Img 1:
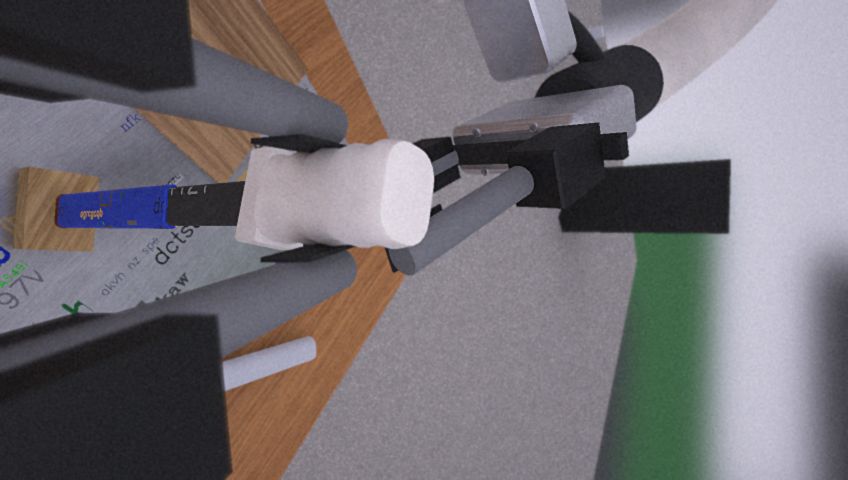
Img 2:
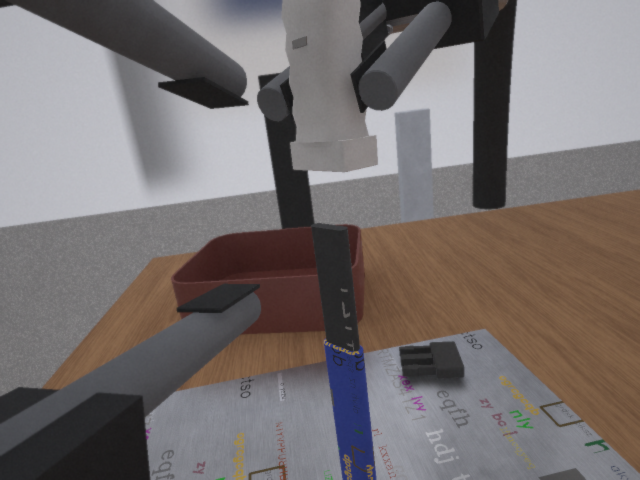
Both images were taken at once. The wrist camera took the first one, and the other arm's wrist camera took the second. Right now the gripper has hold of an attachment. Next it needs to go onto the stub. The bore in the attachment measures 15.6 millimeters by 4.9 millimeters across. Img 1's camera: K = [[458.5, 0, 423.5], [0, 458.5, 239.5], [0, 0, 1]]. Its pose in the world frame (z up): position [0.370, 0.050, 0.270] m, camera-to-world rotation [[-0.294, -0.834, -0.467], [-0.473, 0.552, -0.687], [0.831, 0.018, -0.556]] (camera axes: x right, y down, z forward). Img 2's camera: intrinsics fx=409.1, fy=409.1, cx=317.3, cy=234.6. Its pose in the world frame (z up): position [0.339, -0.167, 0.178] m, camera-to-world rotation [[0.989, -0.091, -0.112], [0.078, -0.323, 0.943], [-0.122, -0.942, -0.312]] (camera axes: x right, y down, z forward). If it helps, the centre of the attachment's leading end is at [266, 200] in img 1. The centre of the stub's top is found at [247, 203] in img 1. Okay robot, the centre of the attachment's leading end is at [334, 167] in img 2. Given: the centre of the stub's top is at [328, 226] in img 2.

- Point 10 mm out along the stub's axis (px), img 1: [267, 202]
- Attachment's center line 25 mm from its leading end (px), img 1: [324, 198]
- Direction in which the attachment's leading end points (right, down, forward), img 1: [-0.81, -0.02, 0.59]
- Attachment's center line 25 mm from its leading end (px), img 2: [327, 90]
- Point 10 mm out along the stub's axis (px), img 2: [325, 198]
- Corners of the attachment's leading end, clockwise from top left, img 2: [291, 169], [325, 163], [379, 164], [345, 172]
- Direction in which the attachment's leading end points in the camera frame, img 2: [0.10, 0.95, 0.28]
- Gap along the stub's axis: 19.1 mm
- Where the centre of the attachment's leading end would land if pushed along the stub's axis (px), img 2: [340, 220]
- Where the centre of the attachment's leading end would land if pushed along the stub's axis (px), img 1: [228, 202]
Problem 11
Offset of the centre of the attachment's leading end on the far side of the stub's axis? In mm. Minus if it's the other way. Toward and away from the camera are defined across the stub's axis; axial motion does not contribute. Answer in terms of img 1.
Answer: -7.0
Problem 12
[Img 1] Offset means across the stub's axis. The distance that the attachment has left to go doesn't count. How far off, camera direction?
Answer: 7.0 mm too close to the camera.
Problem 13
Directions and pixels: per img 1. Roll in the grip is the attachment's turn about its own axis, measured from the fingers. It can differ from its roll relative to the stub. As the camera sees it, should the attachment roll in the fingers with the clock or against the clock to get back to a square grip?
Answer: against the clock
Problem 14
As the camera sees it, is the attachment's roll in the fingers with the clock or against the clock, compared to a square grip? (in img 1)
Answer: with the clock
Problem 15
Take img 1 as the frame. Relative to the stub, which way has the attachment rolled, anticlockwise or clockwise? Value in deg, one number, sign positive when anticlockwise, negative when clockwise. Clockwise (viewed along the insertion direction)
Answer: -7
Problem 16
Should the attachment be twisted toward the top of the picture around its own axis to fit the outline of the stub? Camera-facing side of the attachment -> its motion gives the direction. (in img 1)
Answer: No
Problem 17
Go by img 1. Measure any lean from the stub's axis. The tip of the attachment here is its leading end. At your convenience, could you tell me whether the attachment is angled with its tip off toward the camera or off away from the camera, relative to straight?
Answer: Away
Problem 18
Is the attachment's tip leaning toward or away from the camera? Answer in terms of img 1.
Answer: It's leaning away from the camera.
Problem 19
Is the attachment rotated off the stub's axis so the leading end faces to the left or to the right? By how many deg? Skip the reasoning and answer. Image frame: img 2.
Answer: 1° left
